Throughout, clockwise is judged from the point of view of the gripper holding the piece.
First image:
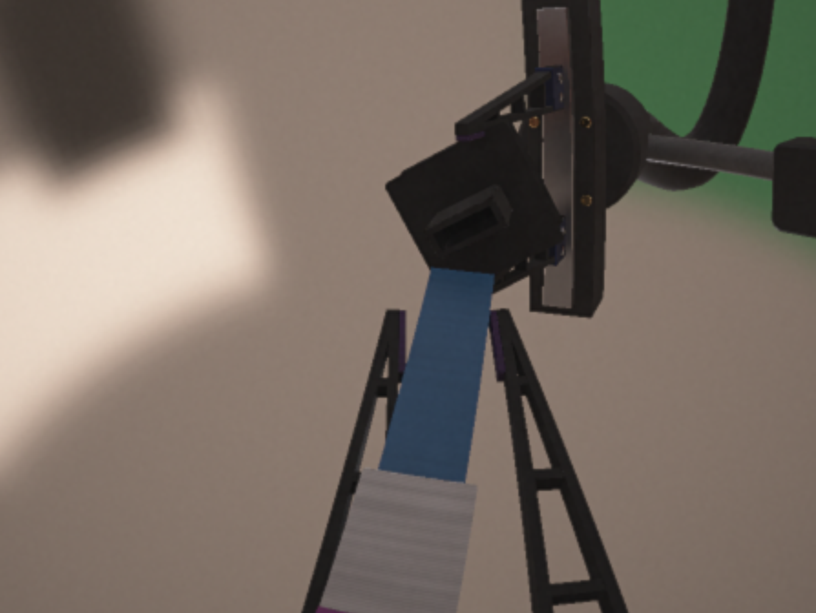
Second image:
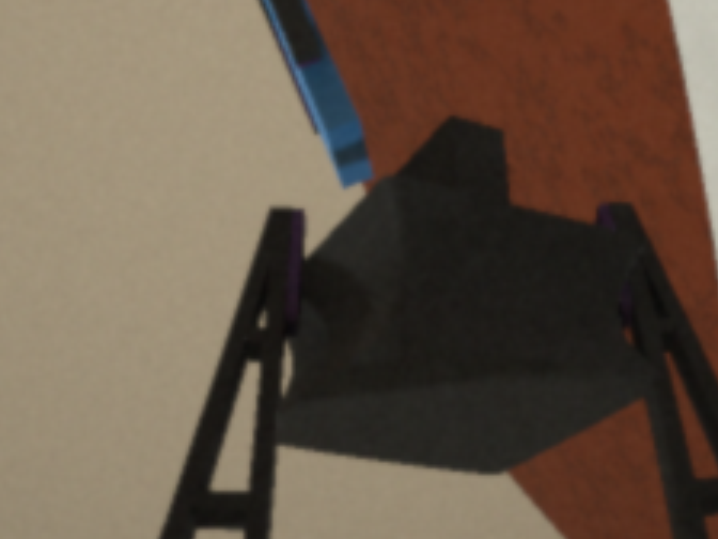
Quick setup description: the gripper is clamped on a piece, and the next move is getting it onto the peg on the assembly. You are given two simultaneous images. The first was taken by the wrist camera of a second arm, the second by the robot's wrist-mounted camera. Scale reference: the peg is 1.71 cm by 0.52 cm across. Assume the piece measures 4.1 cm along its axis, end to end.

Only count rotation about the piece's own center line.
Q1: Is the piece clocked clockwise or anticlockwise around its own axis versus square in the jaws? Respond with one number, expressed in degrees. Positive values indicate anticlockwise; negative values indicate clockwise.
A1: -26
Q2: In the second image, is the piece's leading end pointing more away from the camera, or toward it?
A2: Away
